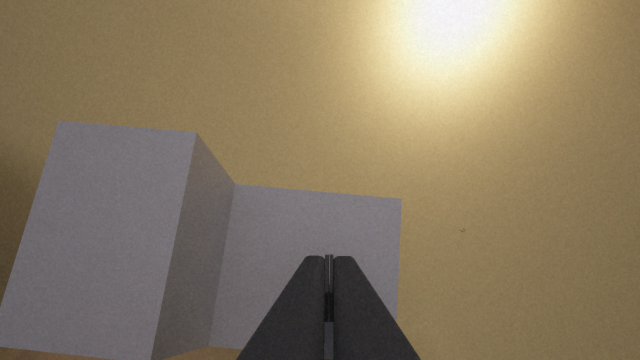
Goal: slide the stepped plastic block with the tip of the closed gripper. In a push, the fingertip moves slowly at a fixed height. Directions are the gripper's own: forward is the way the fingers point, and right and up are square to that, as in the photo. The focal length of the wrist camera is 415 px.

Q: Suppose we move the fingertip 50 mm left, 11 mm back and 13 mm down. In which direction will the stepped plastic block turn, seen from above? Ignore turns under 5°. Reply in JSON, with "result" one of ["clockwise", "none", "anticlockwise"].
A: {"result": "clockwise"}

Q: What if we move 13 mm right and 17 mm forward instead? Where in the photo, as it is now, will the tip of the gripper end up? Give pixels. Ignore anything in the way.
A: [365, 240]

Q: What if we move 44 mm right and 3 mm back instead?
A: [470, 274]

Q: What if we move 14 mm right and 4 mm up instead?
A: [373, 257]
